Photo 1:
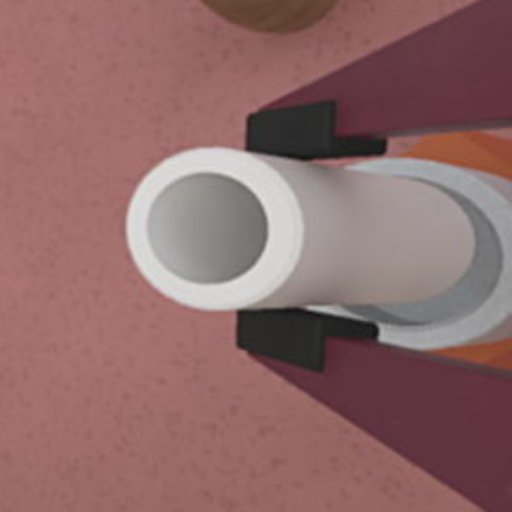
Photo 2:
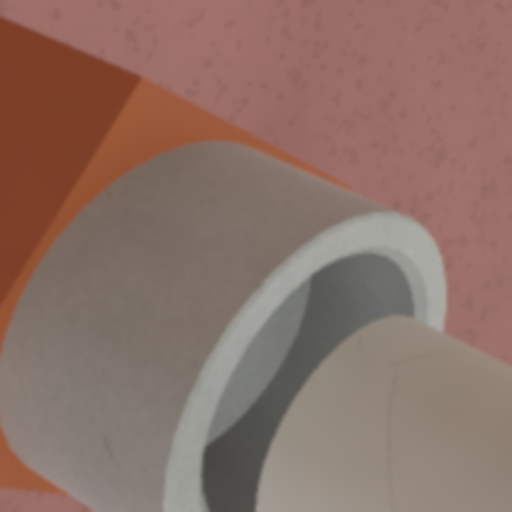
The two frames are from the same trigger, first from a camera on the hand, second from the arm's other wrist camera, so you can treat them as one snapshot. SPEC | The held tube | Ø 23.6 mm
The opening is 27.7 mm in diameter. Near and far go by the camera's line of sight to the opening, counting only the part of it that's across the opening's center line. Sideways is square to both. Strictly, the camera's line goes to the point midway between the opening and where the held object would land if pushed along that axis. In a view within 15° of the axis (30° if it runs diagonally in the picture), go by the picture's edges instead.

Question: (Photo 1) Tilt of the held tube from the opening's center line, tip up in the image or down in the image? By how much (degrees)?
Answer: 0 deg

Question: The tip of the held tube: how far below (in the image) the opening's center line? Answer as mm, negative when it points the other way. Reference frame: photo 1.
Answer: -2.5

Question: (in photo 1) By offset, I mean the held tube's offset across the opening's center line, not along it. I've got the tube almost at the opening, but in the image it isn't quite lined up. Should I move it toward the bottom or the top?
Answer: bottom

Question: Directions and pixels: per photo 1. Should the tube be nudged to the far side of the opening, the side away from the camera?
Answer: Yes

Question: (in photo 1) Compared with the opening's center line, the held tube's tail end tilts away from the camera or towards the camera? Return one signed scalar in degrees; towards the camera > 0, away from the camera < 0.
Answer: 0
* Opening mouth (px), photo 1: (390, 252)
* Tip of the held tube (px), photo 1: (385, 239)
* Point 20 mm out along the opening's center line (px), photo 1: (341, 250)
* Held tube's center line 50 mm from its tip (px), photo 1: (246, 230)
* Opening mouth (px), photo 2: (325, 393)
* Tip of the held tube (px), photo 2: (353, 434)
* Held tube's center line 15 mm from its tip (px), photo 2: (474, 502)
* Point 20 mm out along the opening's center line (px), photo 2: (486, 480)
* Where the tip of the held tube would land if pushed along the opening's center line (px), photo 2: (322, 417)
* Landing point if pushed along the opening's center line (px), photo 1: (394, 239)
